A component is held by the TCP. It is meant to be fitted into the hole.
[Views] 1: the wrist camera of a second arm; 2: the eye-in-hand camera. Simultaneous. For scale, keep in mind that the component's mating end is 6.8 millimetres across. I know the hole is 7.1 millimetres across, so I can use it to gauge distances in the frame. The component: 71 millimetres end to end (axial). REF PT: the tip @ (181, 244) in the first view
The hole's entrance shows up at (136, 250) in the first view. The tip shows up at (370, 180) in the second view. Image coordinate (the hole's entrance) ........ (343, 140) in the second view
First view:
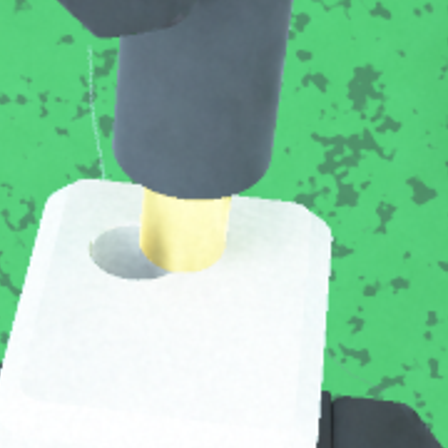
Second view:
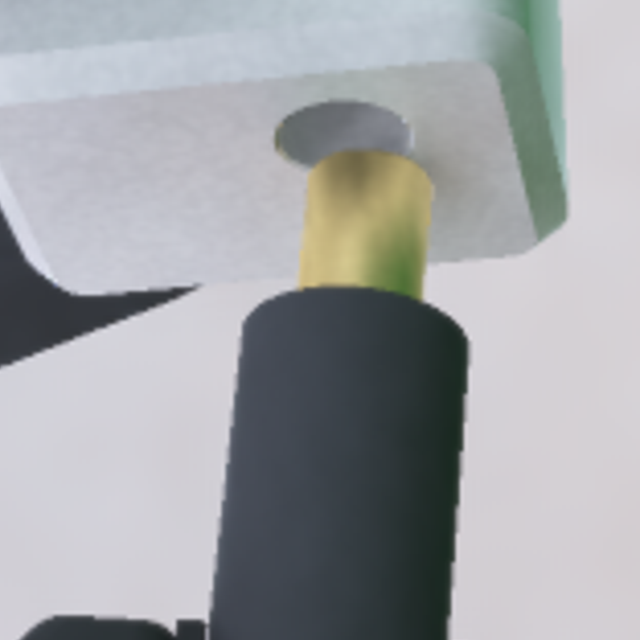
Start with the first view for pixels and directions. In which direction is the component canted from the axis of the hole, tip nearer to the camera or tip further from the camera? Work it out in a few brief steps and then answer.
Tip at (181, 244)
20 mm back along its center line: (203, 41)
If it were straight, that would be at (200, 27)
The difference has a component of 12.7 px nearer to the camera
At about 7.17 px/mm, that's 12.7 / 7.17 = 1.8 mm
Its back end leans asin(1.8 / 20) = 5° that way, so its tip points further from the camera
Answer: further
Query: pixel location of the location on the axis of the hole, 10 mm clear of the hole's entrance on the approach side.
(143, 145)
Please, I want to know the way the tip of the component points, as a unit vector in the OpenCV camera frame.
[-0.07, 0.77, 0.64]
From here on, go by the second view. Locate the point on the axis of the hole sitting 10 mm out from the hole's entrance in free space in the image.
(343, 301)
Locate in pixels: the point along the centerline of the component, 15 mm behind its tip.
(347, 427)
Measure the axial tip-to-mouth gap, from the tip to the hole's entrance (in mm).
0.4
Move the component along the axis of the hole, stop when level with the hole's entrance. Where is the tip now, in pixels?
(370, 173)
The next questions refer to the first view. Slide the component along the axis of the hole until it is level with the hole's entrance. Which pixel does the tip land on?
(181, 249)
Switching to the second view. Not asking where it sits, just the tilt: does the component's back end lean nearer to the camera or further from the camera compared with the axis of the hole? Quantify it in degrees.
2° further
